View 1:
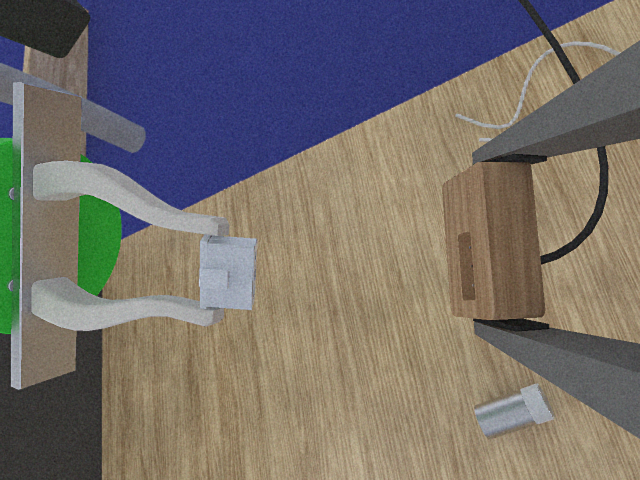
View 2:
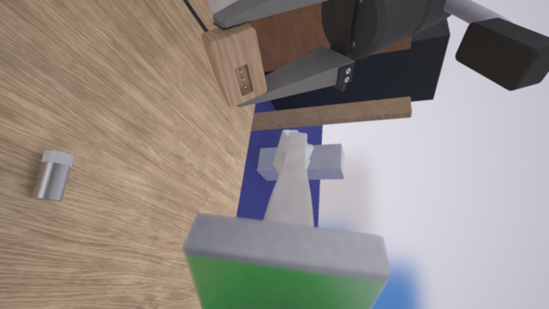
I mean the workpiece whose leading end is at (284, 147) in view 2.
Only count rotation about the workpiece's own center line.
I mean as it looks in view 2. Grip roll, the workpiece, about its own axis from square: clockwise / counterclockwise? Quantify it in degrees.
clockwise, 13 degrees
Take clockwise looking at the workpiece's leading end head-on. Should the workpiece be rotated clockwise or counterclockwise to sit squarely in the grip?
clockwise
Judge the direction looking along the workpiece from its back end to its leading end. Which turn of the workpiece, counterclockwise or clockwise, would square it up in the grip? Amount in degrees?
counterclockwise, 13 degrees
